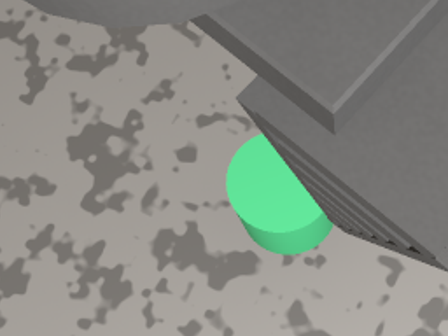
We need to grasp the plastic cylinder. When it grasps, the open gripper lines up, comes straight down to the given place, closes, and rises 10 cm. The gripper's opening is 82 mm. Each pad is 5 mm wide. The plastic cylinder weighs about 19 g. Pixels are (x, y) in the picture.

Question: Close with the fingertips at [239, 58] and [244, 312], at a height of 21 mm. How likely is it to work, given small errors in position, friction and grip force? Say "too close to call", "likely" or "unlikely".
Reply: too close to call
